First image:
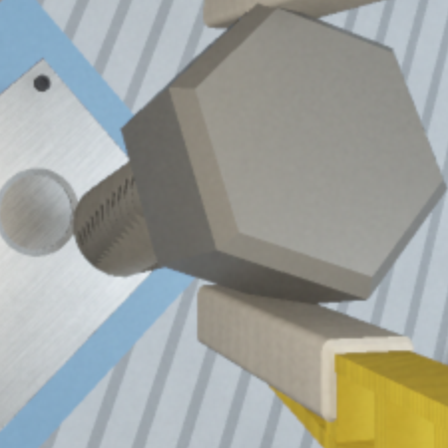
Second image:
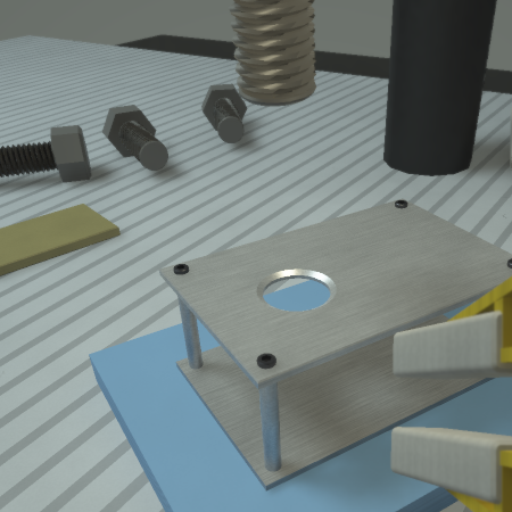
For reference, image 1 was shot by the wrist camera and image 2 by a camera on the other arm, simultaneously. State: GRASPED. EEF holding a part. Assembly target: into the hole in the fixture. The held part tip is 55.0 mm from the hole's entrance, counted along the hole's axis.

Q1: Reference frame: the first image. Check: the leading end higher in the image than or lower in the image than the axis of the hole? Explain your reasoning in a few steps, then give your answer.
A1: Leading end at (118, 227), hole at (37, 211)
Gap along the axis ≈ 55.0 mm
Pushed straight in, it lands at (53, 226)
Its miss has a component of 14.9 px toward the bottom of the picture
Scale that way ≈ 3.71 px/mm
Offset = 14.9 / 3.71 = 4.0 mm
Final answer: lower
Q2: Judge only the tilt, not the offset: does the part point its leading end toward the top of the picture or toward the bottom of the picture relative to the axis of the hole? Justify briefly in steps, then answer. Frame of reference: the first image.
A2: Leading end at (118, 227)
50 mm back along its center line: (228, 178)
If it were straight, that would be at (234, 230)
The difference has a component of 52.0 px toward the top of the picture
At about 7.27 px/mm, that's 52.0 / 7.27 = 7.2 mm
Its rear end leans asin(7.2 / 50) = 8° that way, so its leading end points toward the bottom of the picture
Final answer: down
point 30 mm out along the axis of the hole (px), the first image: (65, 209)
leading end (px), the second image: (277, 91)
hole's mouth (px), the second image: (296, 289)
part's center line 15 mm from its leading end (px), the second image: (273, 25)
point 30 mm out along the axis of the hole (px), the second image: (294, 193)
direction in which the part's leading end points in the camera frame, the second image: [0.04, 0.71, 0.70]
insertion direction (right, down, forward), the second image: [0.02, 0.80, 0.60]
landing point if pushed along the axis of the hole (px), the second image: (284, 281)
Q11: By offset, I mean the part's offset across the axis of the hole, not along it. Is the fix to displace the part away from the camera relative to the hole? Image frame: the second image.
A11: No
